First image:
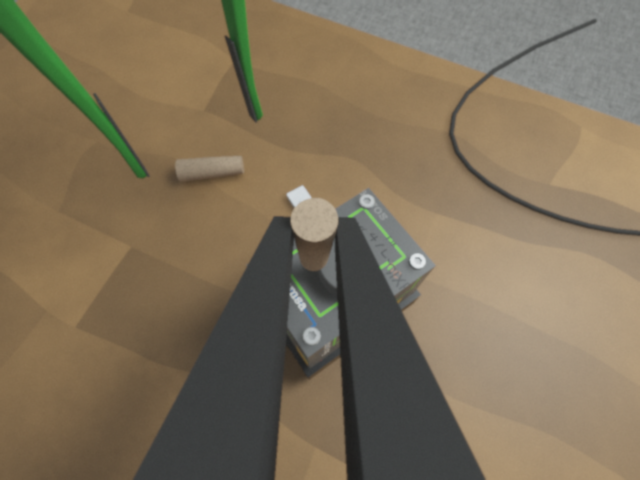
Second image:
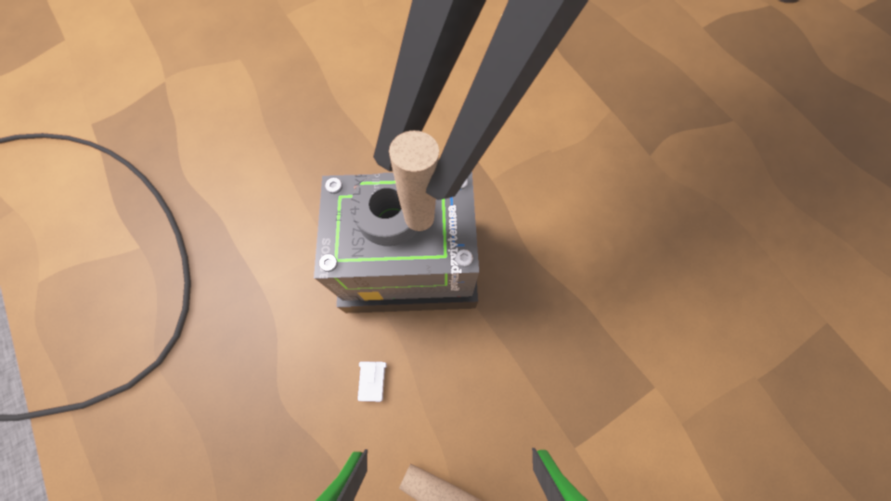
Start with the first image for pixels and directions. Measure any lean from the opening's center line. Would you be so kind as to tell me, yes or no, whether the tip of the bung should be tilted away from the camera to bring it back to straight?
No

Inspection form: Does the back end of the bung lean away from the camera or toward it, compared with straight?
The back end leans 4° toward the camera.

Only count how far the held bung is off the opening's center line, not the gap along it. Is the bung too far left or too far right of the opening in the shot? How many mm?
Left, 14.9 mm

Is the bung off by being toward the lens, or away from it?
Toward the lens, 2.5 mm.

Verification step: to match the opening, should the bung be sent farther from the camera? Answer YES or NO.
YES

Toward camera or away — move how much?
2.5 mm away from the camera.
